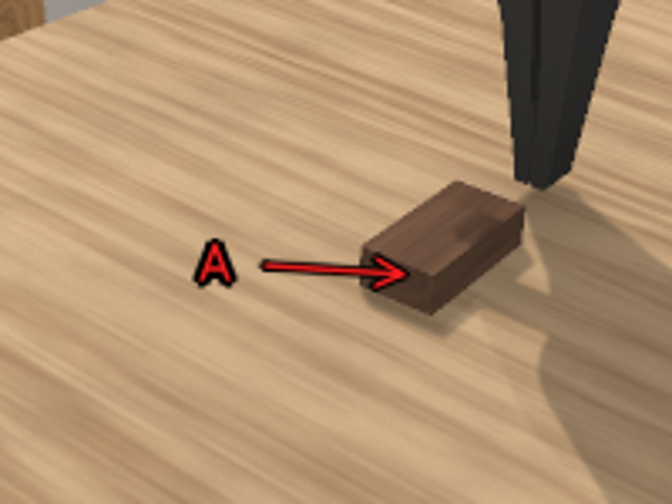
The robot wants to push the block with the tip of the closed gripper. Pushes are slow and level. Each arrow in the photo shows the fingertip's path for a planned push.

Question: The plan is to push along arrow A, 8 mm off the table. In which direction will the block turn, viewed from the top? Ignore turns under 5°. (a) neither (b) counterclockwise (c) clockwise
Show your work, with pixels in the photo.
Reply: The push goes from (265, 265) to (402, 274).
In the photo, it goes mostly right.
The center of mass is at (444, 245).
The push's line passes below the center of mass.
Pushing right, below the center of mass, turns it counterclockwise.
Answer: b
